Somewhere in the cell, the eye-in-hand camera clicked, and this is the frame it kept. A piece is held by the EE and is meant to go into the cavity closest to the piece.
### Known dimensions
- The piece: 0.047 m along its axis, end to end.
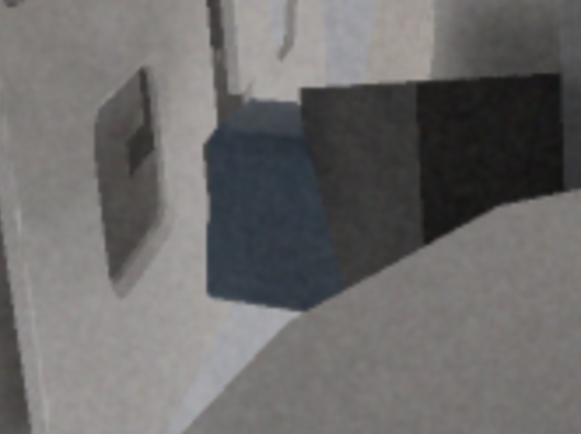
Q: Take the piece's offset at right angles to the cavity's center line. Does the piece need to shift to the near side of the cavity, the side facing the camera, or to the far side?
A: far
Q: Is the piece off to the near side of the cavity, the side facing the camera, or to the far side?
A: near
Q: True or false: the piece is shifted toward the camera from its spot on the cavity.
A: True
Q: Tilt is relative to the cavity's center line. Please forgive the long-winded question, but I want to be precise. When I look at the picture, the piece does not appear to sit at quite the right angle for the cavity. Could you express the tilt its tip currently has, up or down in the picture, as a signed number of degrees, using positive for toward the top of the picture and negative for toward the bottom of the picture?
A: +3°
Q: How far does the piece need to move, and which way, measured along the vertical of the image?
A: 2.5 mm toward the top
